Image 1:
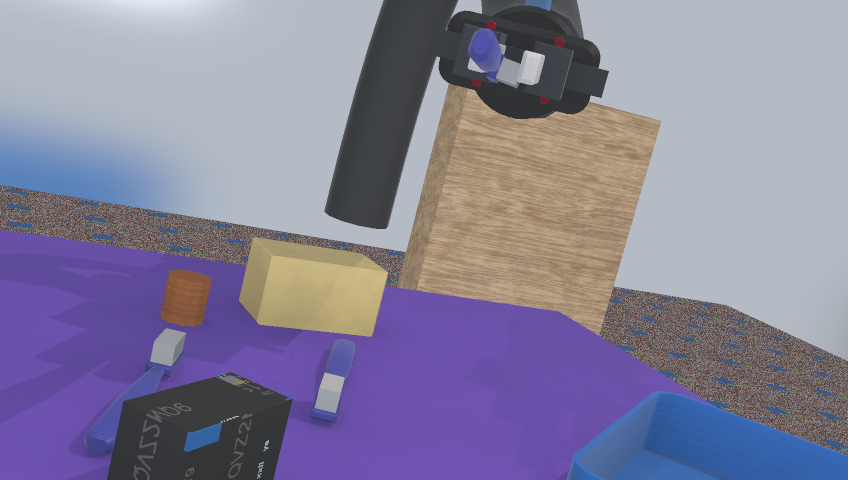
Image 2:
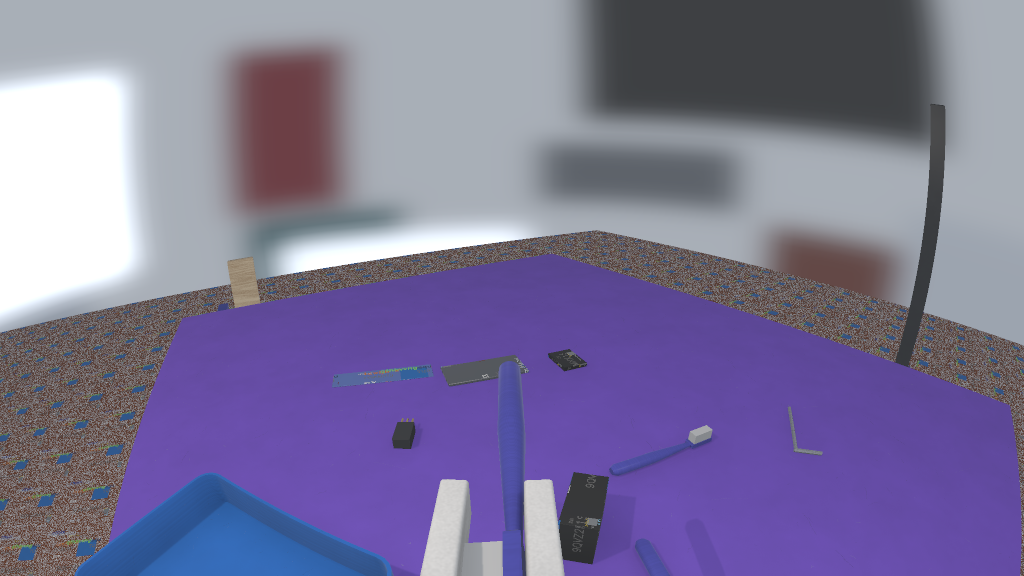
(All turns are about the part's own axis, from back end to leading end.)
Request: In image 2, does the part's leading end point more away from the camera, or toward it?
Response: Away
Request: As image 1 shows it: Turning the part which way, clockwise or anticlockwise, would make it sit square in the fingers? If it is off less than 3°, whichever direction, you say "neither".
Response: Anticlockwise
